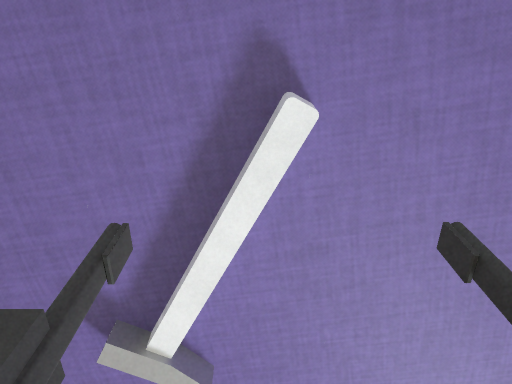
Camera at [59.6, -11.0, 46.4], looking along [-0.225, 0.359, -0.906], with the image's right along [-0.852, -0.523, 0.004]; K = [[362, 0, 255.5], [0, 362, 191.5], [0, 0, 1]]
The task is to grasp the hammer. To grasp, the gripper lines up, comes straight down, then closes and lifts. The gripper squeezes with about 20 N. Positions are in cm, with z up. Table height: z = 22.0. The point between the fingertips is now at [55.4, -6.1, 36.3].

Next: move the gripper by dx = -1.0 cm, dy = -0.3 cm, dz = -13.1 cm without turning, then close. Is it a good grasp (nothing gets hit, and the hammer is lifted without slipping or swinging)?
No.

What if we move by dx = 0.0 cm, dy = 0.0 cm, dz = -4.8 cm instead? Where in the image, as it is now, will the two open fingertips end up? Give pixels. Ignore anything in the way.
[164, 178] and [389, 178]

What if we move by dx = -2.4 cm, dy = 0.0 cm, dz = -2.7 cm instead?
[206, 226] and [451, 225]

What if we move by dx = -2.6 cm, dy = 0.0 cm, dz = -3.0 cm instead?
[210, 225] and [451, 224]

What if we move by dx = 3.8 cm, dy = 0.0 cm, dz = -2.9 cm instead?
[61, 150] and [329, 149]

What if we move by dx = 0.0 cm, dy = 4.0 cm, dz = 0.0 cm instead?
[88, 314] and [362, 313]

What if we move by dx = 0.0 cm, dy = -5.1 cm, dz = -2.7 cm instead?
[214, 86] and [506, 86]

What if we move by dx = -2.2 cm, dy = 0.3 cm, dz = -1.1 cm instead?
[191, 252] and [462, 251]

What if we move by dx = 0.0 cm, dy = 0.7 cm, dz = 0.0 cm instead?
[123, 250] and [424, 249]
